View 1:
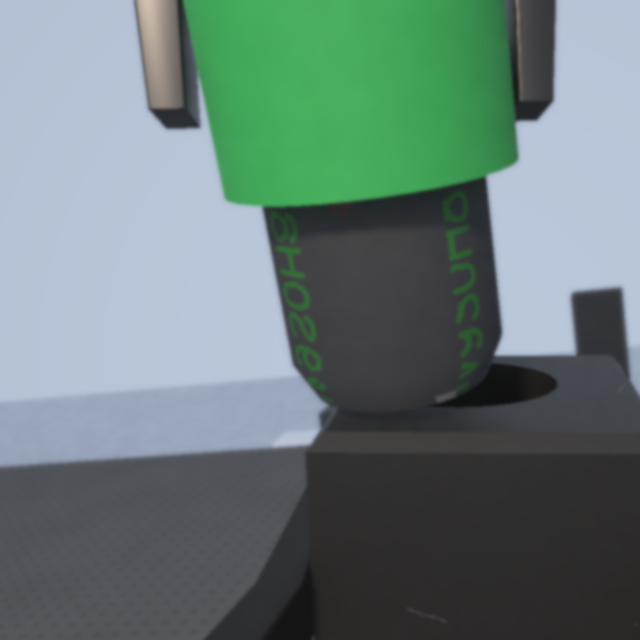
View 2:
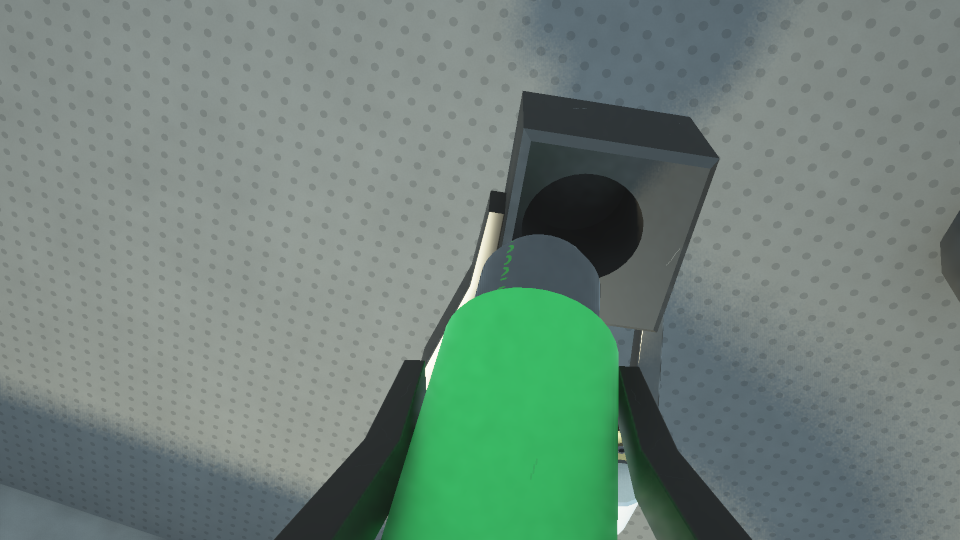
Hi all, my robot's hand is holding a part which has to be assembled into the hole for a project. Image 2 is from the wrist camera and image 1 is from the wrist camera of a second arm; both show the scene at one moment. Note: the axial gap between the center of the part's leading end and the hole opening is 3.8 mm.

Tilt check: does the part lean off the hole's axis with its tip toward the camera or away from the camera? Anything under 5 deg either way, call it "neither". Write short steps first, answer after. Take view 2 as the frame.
If it were straight, the part would be seen about 32° from end-on
It's seen about 39° from end-on
Its back end leans 39 - 32 = 7° away from the camera, so its tip points toward the camera
So: Toward
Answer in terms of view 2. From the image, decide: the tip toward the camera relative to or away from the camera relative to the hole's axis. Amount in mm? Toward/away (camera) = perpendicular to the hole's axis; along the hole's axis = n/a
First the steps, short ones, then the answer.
View 2: tip at (541, 274), hole at (582, 229)
View 1: tip at (402, 376), hole at (461, 382)
Let g be the gap along the axis, d the offset away from view 2's camera, and s the offset to the right in view 2
s ≈ -11.5 mm
In view 2 it looks 9.3 mm out along the axis: 0.48 g + 0.88 d + 0.06 s = 9.3
In view 1 it looks 0.9 mm out along the axis: 0.97 g - 0.23 d + 0.06 s = 0.9
Solving: g = 3.8 mm, d = 9.3 mm
So: Away, 9.3 mm
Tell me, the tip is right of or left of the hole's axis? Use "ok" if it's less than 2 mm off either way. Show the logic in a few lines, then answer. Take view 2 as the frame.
Tip at (541, 274), hole at (582, 229)
Gap along the axis ≈ 3.8 mm
Pushed straight in, it lands at (540, 266)
Its miss has a component of 45.0 px left
Scale that way ≈ 3.91 px/mm
Offset = 45.0 / 3.91 = 11.5 mm
So: Left
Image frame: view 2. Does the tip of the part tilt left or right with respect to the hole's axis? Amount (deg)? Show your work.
Tip at (541, 274)
50 mm back along its center line: (517, 431)
If it were straight, that would be at (549, 411)
The difference has a component of 35.9 px left
At about 5.13 px/mm, that's 35.9 / 5.13 = 7.0 mm
Its back end leans asin(7.0 / 50) = 8° that way, so its tip points right
So: Right, 8 deg
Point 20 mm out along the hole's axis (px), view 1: (460, 256)
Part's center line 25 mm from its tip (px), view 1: (376, 205)
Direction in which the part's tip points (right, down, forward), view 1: [0.12, 0.93, 0.35]
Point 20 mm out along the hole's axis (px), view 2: (589, 271)
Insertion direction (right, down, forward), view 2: [0.05, -0.52, 0.85]
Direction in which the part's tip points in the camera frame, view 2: [0.17, -0.62, 0.77]
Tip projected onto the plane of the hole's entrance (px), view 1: (402, 402)
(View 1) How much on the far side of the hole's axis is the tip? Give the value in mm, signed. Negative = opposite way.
-11.8
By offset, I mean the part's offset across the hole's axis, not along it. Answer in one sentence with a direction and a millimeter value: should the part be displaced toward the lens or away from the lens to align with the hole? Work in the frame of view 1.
It should be displaced 11.8 mm away from the lens.
